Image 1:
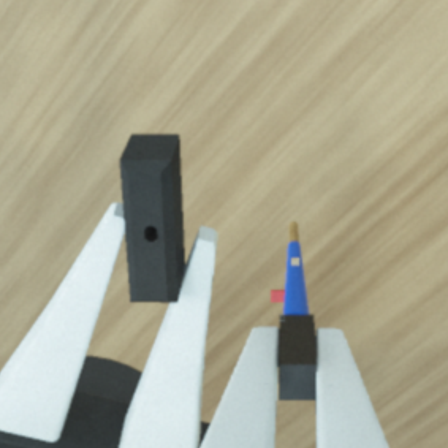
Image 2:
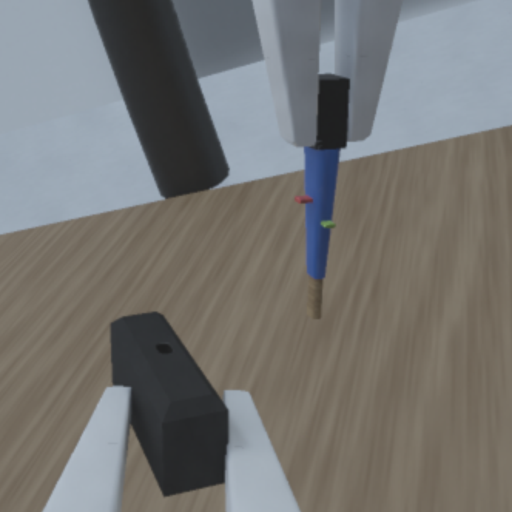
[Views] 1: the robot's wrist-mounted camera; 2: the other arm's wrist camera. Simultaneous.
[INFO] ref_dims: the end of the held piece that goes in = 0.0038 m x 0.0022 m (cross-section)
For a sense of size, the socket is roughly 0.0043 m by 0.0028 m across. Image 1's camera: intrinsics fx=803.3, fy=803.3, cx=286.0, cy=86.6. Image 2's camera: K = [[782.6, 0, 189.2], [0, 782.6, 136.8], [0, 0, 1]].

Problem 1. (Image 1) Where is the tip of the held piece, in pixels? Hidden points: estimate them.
(293, 228)
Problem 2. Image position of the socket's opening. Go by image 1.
(151, 234)
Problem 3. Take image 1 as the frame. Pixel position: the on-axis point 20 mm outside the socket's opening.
(134, 286)
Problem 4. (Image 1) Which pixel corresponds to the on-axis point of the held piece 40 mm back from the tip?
(296, 345)
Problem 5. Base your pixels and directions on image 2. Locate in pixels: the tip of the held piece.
(313, 315)
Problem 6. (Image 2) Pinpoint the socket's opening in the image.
(164, 347)
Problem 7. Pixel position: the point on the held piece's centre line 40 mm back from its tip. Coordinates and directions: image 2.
(323, 124)
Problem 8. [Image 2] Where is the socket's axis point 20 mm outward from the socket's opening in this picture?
(162, 248)
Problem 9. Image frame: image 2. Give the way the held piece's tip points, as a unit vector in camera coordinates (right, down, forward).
[-0.01, 0.98, 0.21]
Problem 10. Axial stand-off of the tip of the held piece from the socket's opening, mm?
0.2 mm
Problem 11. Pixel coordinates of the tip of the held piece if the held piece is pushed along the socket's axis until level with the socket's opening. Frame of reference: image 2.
(313, 316)
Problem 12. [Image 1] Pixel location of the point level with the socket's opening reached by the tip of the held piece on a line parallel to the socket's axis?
(293, 227)
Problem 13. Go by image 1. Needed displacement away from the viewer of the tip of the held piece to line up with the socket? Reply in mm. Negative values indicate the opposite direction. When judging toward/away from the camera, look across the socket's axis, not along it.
7.9
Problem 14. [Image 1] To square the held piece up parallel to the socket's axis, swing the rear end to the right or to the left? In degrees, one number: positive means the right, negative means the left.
-1
